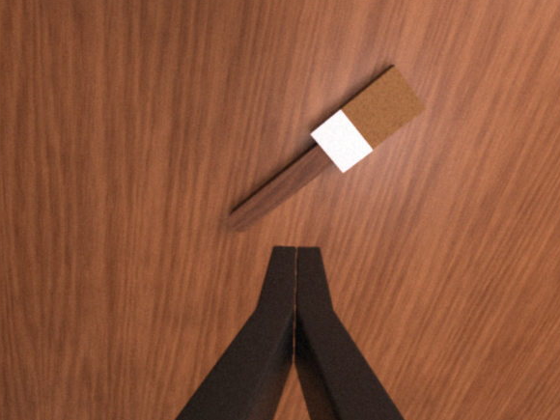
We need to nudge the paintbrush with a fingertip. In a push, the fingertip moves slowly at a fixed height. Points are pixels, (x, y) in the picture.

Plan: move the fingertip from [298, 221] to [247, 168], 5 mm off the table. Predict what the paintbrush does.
It slides, and turns clockwise by about 30° (seen from above).
